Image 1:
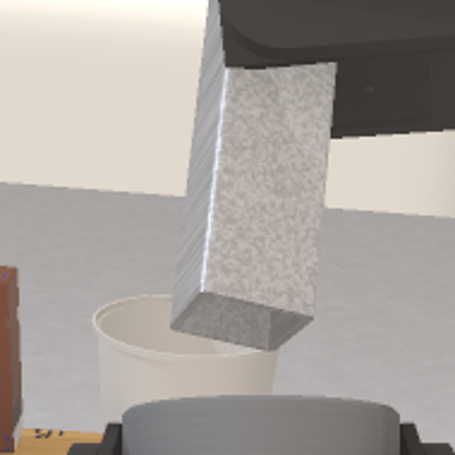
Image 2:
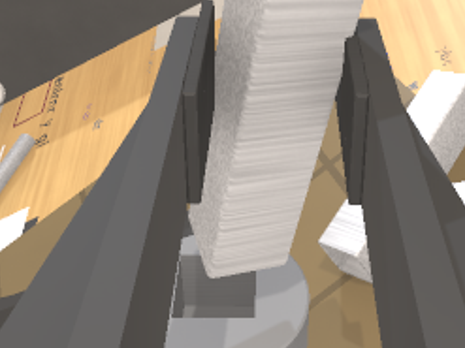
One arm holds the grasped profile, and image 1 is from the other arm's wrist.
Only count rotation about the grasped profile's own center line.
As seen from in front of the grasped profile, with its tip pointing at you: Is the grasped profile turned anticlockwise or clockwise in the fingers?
Clockwise

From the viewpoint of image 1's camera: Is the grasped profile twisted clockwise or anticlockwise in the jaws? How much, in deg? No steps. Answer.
20° clockwise

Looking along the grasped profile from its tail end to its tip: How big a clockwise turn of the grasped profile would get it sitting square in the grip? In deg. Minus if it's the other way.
20

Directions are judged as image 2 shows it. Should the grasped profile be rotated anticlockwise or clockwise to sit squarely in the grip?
Clockwise
